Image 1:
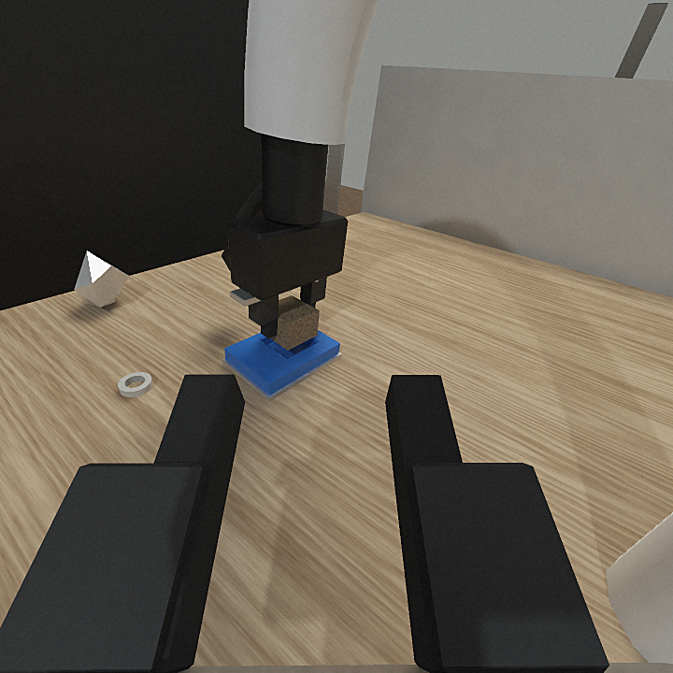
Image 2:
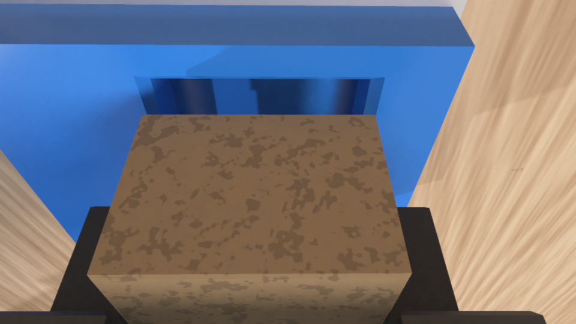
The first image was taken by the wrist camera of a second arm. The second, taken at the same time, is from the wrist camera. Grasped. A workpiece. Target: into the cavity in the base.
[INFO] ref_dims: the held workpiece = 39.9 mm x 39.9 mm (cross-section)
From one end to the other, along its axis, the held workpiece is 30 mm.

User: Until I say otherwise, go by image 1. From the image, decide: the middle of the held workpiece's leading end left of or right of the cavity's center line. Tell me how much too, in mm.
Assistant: 0.0 mm
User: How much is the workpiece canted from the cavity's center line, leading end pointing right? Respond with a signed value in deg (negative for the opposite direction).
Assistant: 0
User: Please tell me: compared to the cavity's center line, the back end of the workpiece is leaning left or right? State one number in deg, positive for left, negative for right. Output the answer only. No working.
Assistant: 0
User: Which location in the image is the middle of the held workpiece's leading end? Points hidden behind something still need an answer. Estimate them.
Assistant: [289, 334]
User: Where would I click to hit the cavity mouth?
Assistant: [289, 339]
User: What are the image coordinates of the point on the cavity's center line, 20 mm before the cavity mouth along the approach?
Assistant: [289, 323]
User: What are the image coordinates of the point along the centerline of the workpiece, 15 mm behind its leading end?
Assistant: [289, 321]
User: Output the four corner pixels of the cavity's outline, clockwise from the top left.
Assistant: [260, 338], [290, 324], [317, 341], [287, 357]
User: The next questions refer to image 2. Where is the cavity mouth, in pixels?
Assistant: [264, 159]
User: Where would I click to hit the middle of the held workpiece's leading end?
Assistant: [263, 184]
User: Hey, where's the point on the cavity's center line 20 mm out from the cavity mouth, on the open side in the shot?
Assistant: [260, 239]
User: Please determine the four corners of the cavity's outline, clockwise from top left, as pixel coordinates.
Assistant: [147, 85], [372, 85], [345, 210], [188, 210]
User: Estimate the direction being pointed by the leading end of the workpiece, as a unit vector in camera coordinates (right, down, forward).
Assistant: [-0.01, -0.75, 0.66]
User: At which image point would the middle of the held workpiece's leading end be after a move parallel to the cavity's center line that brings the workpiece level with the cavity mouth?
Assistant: [264, 159]
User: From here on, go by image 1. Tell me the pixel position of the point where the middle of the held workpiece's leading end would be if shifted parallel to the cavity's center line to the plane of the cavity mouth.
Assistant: [289, 339]
